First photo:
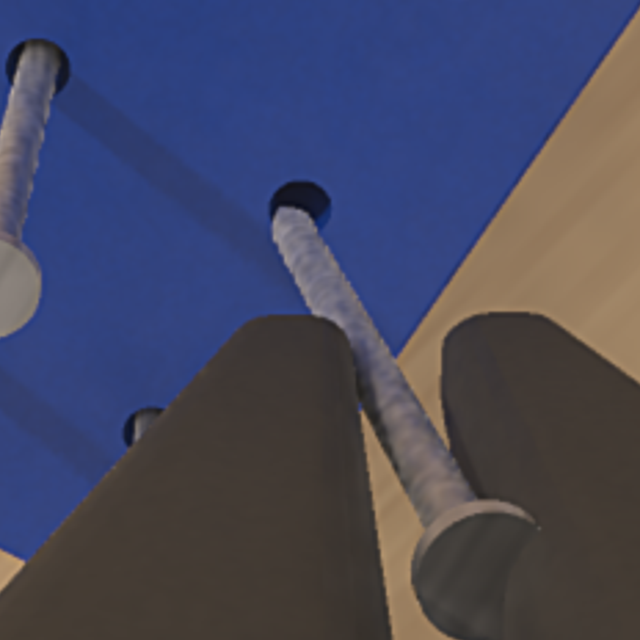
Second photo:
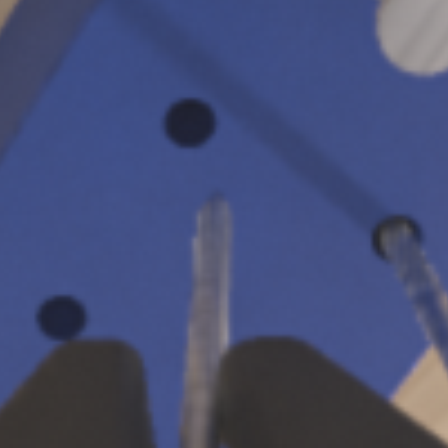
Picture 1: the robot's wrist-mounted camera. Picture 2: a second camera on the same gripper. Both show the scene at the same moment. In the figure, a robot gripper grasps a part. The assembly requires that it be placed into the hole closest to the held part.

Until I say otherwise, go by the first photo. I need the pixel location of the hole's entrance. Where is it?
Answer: [300, 209]
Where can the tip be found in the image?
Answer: [281, 209]
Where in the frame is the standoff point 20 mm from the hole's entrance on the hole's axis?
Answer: [314, 350]
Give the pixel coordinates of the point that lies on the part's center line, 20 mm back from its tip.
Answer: [342, 320]
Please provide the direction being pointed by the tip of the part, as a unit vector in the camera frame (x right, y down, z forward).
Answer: [-0.14, -0.21, 0.97]
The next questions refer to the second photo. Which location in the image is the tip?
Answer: [216, 191]
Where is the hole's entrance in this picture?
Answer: [189, 123]
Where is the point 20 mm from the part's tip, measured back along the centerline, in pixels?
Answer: [207, 336]
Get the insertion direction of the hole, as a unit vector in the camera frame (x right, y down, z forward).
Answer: [0.00, -0.33, 0.95]
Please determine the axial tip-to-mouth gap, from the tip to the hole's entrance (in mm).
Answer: 6.9 mm
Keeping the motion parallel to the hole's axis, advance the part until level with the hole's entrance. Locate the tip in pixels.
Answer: [207, 159]
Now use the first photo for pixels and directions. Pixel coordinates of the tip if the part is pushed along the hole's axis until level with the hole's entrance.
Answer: [278, 167]
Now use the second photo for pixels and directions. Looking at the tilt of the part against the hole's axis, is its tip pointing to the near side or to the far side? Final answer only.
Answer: Near side
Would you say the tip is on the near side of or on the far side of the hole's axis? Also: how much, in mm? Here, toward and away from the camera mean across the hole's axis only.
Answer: Far side, 3.5 mm
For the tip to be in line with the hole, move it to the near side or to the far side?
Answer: Near side
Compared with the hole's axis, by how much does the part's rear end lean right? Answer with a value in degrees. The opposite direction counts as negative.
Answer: -10
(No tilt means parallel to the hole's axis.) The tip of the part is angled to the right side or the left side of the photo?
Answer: It is angled to the right side.
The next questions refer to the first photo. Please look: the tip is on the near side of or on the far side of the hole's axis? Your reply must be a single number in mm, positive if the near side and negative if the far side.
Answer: 3.3
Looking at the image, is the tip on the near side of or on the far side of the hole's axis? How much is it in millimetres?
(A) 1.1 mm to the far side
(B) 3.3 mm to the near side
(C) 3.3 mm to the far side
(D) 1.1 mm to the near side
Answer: B
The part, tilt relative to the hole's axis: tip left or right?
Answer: Left
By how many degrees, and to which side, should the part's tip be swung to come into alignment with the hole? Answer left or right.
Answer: 9 degrees, right
